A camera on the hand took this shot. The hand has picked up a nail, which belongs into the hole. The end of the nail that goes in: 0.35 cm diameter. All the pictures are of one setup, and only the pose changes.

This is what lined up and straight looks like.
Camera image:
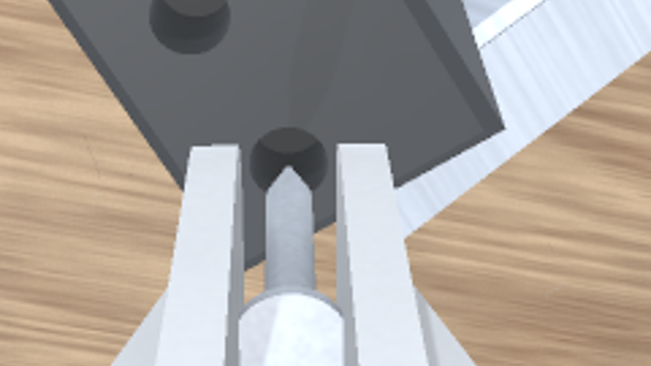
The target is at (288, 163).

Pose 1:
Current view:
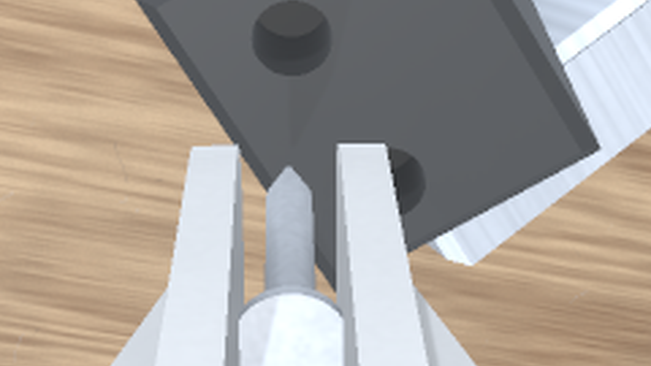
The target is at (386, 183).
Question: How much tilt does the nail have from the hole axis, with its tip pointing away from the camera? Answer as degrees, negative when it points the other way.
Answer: 0

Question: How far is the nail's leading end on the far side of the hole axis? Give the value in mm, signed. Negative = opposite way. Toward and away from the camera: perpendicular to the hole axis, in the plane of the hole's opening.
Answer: -3

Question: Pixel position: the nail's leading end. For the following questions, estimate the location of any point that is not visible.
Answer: (288, 169)

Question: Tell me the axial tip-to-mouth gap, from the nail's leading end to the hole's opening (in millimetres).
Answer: 1

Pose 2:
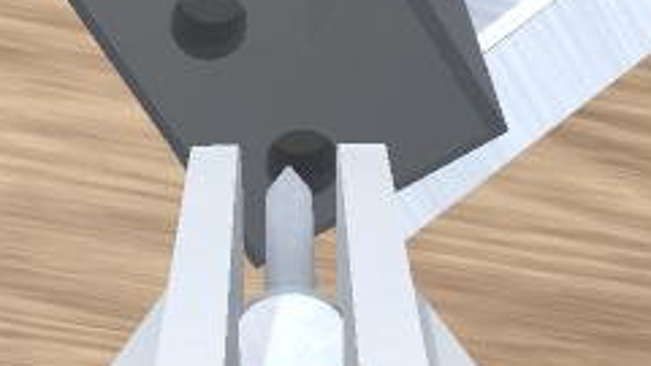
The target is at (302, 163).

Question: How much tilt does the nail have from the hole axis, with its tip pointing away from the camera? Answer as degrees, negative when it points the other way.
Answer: 0

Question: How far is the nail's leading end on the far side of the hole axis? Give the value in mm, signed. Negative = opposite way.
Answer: -3

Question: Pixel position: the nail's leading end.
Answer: (288, 169)

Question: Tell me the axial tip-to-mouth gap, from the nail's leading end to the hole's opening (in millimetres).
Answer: 7

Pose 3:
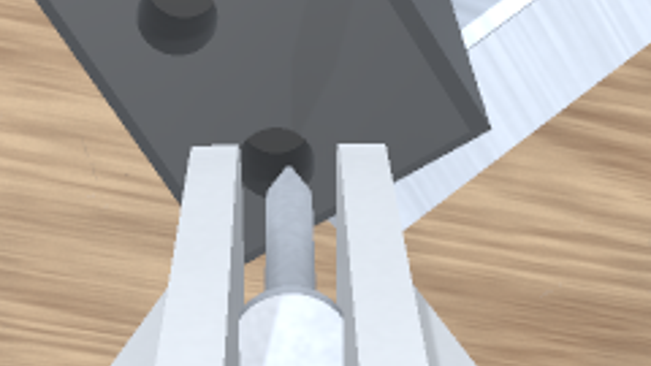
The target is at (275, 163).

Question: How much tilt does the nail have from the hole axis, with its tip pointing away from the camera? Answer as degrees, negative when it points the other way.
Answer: 0

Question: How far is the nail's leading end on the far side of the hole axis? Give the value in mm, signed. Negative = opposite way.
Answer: 0

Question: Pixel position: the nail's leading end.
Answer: (288, 169)

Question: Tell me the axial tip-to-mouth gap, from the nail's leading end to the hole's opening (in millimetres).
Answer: 2

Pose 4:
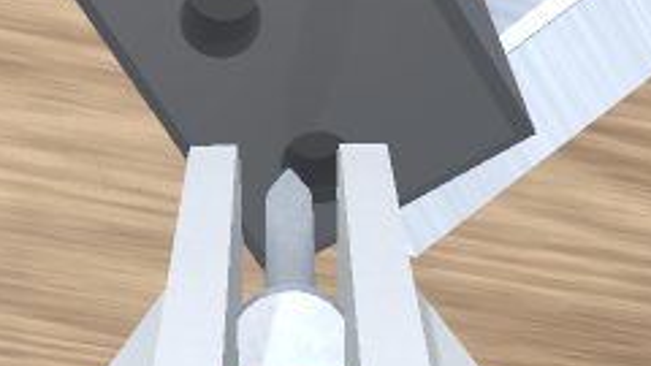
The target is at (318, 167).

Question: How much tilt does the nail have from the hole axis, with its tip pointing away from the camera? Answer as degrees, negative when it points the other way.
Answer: 0

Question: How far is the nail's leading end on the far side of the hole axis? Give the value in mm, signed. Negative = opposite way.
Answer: 0

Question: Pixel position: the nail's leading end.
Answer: (288, 171)

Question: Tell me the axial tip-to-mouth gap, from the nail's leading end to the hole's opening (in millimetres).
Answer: 0

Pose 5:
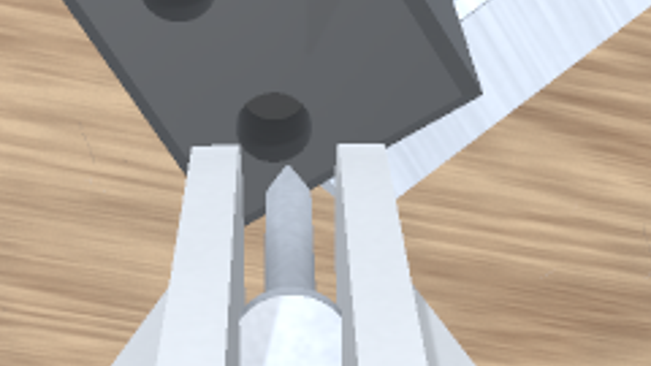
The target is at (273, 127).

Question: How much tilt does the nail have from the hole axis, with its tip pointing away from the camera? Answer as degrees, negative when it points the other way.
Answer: 0

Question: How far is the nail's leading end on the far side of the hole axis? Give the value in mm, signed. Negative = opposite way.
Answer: 1

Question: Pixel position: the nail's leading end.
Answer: (287, 168)

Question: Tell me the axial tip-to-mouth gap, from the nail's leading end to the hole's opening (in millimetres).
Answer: 6

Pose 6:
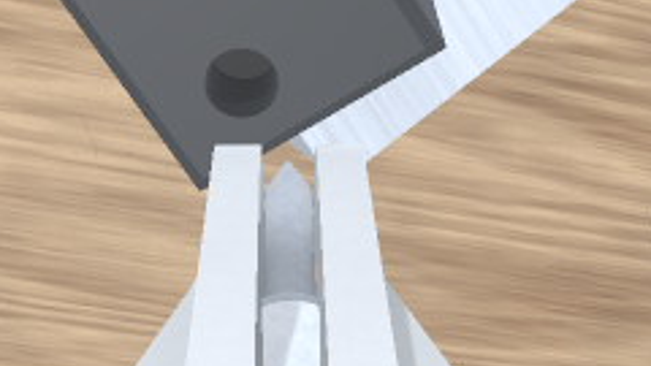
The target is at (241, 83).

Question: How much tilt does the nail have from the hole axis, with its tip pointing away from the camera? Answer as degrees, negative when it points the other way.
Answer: -2

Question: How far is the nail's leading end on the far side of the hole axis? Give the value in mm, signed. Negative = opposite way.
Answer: 3

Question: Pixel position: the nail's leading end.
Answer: (287, 163)

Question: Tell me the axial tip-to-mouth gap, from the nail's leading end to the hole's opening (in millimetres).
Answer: 10

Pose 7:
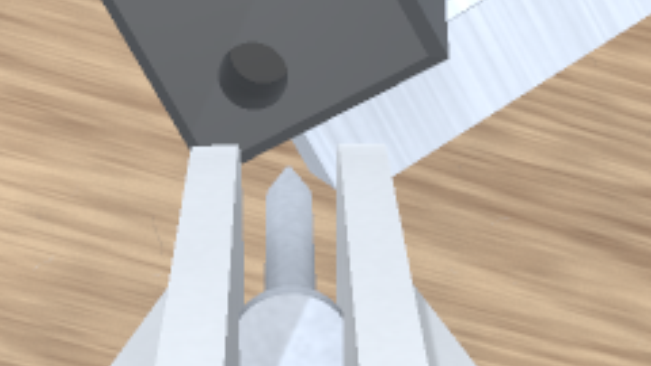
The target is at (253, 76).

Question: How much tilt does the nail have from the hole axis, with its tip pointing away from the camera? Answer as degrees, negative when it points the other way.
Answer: -5

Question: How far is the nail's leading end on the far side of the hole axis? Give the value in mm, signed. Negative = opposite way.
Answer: 1

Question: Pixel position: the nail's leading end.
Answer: (288, 169)

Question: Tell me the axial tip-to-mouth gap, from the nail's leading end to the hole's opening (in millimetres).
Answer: 17
